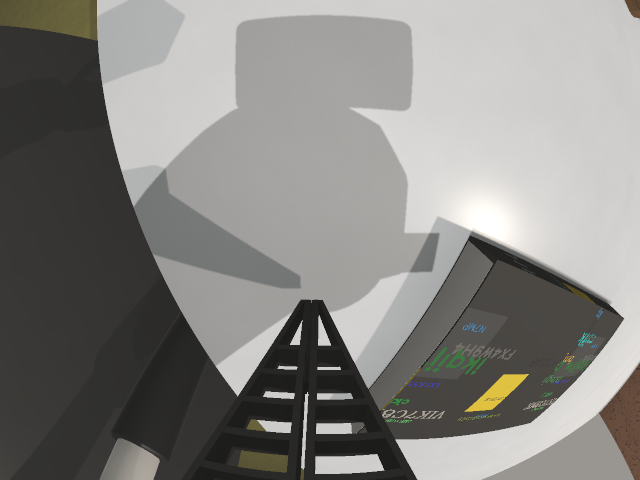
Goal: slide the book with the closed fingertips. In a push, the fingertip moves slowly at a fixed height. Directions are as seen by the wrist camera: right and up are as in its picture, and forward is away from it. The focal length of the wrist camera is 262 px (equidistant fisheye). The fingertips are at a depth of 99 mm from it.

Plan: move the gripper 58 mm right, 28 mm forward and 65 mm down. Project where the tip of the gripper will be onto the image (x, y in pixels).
[414, 395]

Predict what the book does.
It slides, and turns counterclockwise by about 10° (seen from above).
